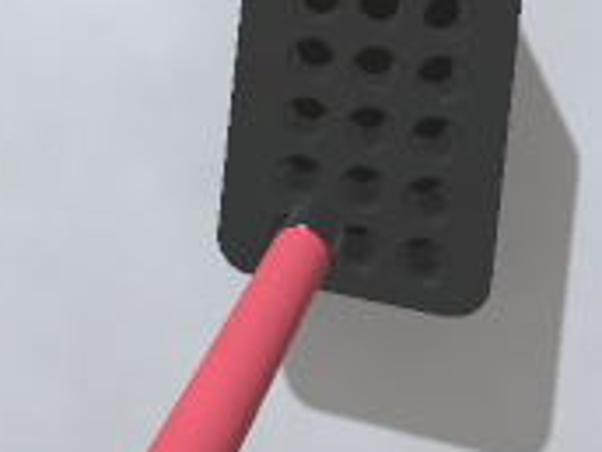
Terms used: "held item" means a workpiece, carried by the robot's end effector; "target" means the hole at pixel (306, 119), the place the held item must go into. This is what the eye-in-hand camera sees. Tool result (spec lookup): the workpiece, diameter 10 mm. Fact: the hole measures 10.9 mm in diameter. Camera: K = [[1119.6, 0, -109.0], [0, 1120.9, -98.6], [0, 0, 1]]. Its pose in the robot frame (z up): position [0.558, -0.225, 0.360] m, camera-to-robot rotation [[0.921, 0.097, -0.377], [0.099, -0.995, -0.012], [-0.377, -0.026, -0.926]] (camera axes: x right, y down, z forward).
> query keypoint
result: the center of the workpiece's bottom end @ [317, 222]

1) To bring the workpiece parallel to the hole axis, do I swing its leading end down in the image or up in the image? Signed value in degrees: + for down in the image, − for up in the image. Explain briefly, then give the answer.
Leading end at [317, 222]
50 mm back along its center line: [249, 348]
If it were straight, that would be at [309, 300]
The difference has a component of 58.8 px down in the image
At about 6.51 px/mm, that's 58.8 / 6.51 = 9.0 mm
Its back end leans asin(9.0 / 50) = 10° that way, so its leading end points up in the image
Answer: 10

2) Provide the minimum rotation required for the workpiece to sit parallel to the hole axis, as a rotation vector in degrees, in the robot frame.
[-12, 9, 0]

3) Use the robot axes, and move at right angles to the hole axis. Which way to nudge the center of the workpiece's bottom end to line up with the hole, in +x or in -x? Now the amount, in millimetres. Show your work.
Move right ≈ -4.8 mm, along [0.99, 0.11, 0.00]
Move down in the image ≈ -6.4 mm, along [0.11, -0.99, 0.00]
x: -4.8 × 0.99 + -6.4 × 0.11 = -5.5 mm
Answer: 5.5 mm -x

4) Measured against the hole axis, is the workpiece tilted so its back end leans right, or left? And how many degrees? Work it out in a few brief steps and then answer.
Leading end at [317, 222]
50 mm back along its center line: [249, 348]
If it were straight, that would be at [309, 300]
The difference has a component of 61.6 px left
At about 6.85 px/mm, that's 61.6 / 6.85 = 9.0 mm
Its back end leans asin(9.0 / 50) = 10° that way, so its leading end points right
Answer: 10 deg left

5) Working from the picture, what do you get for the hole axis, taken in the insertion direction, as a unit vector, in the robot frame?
[0.00, 0.00, -1.00]

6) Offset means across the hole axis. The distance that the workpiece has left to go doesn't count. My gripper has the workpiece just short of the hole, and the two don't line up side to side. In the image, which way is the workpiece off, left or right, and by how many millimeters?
Right, 4.8 mm

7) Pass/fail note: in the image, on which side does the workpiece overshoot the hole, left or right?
Right

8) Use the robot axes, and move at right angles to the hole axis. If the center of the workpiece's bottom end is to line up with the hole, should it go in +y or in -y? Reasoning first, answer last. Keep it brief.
Move right ≈ -4.8 mm, along [0.99, 0.11, 0.00]
Move down in the image ≈ -6.4 mm, along [0.11, -0.99, 0.00]
y: -4.8 × 0.11 + -6.4 × -0.99 = 5.8 mm
Answer: +y

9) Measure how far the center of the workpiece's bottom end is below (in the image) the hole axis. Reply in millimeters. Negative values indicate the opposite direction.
6.4

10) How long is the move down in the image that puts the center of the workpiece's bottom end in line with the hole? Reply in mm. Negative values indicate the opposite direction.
-6.4

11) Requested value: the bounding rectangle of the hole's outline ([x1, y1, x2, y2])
[284, 98, 327, 139]

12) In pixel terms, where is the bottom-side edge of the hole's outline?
[306, 139]

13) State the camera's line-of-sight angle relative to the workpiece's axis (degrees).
27

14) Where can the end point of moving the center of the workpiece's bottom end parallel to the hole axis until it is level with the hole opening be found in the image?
[325, 144]
